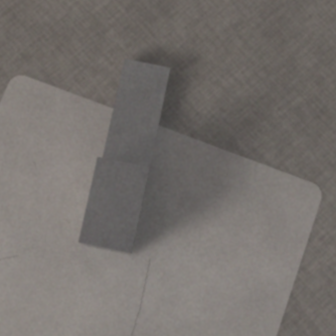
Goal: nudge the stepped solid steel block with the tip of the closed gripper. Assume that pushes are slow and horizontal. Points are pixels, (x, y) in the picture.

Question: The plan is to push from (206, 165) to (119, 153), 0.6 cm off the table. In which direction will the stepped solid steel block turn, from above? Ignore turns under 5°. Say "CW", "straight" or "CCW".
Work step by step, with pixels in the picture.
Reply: In the picture, it goes mostly left.
The center of mass is at (120, 184).
The push's line passes above the center of mass.
Pushing left, above the center of mass, turns it counterclockwise.
Answer: CCW
